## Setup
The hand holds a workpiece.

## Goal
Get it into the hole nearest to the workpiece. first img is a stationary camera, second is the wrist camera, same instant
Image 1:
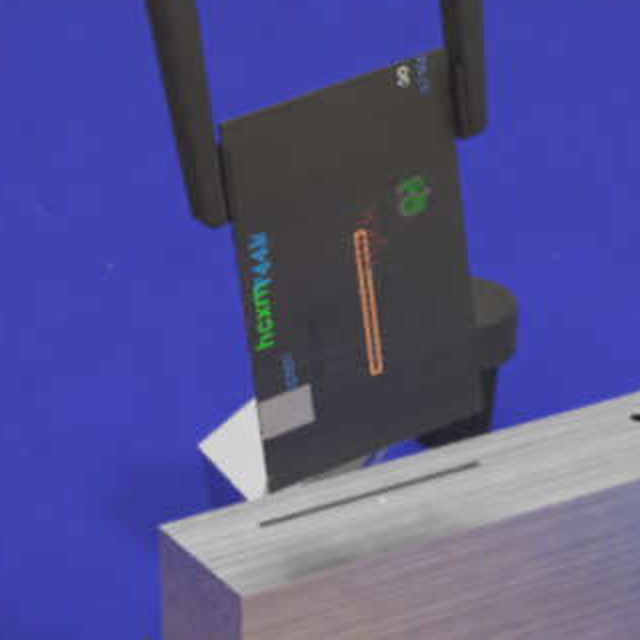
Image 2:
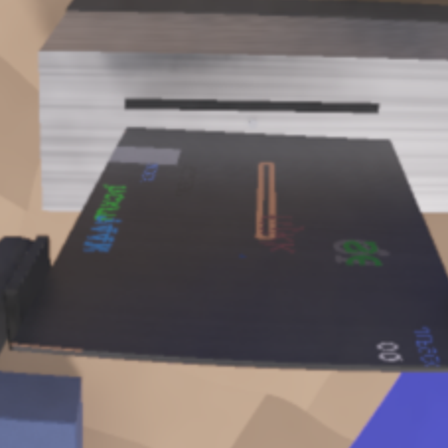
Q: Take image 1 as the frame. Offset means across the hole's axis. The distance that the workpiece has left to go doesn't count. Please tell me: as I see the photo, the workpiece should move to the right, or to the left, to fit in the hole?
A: To the left

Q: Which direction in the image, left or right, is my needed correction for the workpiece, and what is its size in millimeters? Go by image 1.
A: Left, 1.5 mm

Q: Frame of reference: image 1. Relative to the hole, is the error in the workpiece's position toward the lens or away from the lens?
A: Toward the lens

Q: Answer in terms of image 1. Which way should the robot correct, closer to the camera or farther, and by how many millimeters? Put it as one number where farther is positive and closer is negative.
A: +2.5 mm

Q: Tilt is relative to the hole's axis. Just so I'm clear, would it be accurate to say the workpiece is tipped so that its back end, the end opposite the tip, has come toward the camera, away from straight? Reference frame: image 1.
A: Yes

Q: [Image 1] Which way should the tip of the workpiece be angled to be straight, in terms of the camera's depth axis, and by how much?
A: Toward the camera, 4°

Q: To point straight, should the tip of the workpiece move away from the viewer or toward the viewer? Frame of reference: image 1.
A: toward

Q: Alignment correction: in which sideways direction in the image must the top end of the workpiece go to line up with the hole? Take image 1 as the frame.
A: Right
